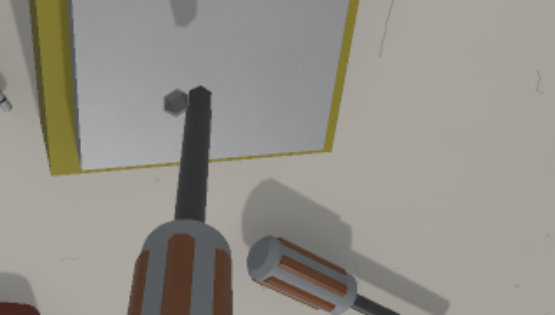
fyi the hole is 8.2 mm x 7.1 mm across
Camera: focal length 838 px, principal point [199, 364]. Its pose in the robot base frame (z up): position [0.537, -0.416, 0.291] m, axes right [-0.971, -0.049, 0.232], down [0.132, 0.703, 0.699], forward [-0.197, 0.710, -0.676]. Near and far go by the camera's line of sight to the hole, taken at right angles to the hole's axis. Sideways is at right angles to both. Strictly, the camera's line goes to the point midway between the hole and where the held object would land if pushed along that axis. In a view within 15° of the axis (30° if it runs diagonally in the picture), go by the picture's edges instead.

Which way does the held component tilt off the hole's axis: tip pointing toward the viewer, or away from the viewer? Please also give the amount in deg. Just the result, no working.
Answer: 9 degrees away
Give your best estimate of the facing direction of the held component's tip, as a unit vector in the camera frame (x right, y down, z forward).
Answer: [0.04, -0.68, 0.73]
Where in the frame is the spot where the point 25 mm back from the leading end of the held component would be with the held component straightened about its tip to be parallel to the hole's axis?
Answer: [221, 141]
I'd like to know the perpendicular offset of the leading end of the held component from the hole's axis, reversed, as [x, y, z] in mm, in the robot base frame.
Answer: [4.1, 7.9, 0.0]
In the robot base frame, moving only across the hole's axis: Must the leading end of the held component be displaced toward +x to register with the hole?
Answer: Yes
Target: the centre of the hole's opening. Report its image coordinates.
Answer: [176, 103]
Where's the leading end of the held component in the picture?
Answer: [200, 96]
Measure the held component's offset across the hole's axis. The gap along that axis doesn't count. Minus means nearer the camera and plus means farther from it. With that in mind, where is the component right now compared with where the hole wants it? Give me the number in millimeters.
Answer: -5.5 mm
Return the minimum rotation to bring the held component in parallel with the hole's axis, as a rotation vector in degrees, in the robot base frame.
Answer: [-2, -16, 0]
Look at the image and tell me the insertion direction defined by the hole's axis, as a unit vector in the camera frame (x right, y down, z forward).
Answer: [-0.23, -0.70, 0.68]
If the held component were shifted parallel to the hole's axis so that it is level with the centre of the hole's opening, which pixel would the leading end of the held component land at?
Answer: [191, 77]
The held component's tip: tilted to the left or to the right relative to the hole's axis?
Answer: Right
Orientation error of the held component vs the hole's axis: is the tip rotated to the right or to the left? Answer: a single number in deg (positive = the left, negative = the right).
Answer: -13
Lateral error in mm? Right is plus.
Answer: 7.1 mm
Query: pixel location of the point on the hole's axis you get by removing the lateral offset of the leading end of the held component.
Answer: [185, 122]
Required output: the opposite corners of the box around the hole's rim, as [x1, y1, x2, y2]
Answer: [165, 91, 188, 114]
